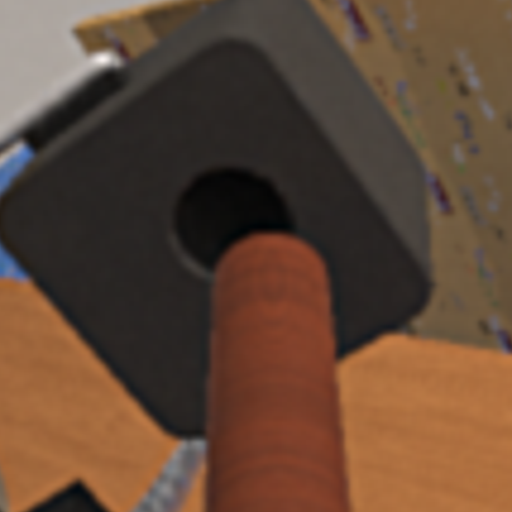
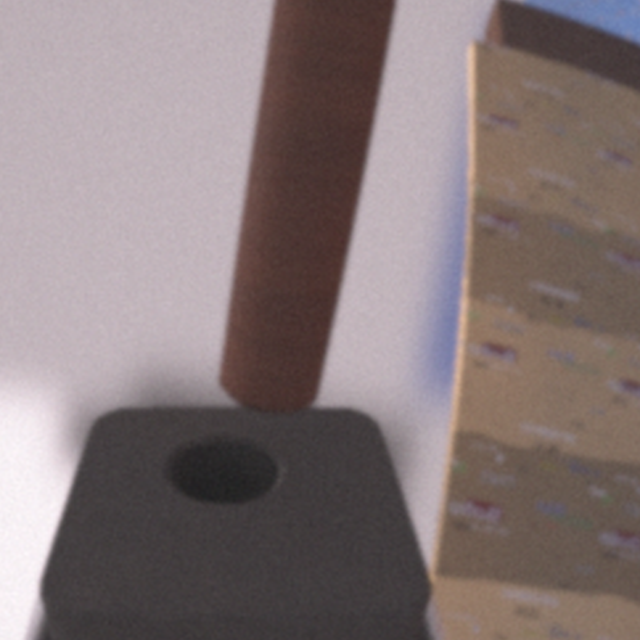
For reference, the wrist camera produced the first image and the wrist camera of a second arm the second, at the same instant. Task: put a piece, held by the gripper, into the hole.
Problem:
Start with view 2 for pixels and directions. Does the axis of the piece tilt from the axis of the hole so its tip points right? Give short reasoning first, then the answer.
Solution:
Tip at x=267, y=394
30 mm back along its center line: x=309, y=153
If it were straight, that would be at x=272, y=150
The difference has a component of 37.6 px right
At about 9.34 px/mm, that's 37.6 / 9.34 = 4.0 mm
Its back end leans asin(4.0 / 30) = 8° that way, so its tip points left
Answer: No
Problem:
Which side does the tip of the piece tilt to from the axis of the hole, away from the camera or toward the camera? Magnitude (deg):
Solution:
Toward, 2°
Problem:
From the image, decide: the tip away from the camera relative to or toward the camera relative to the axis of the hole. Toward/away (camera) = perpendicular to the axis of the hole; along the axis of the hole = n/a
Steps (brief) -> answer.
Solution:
View 2: tip at x=267, y=394, hole at x=224, y=466
View 1: tip at x=270, y=278, hole at x=231, y=226
Let g be the gap along the axis, d the offset away from view 2's camera, and s the offset to the right in view 2
s ≈ 5.3 mm
In view 2 it looks 9.0 mm out along the axis: 0.82 g + 0.57 d - 0.02 s = 9.0
In view 1 it looks 4.2 mm out along the axis: 0.4 g - 0.73 d + 0.55 s = 4.2
Solving: g = 8.9 mm, d = 3.1 mm
Answer: Away
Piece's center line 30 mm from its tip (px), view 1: x=275, y=441
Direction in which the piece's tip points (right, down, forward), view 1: [-0.01, -0.65, 0.76]
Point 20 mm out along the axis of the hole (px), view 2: x=222, y=320
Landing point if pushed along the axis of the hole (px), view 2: x=265, y=453
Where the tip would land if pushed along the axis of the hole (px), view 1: x=278, y=247
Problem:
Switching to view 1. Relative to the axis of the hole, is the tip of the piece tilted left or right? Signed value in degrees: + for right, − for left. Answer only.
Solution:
-7
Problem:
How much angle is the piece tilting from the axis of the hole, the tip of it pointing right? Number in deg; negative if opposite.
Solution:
-7
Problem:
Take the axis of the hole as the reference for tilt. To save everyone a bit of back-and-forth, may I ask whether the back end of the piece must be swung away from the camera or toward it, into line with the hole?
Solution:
Toward
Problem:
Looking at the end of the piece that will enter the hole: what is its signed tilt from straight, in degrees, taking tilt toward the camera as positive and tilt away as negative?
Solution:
3°
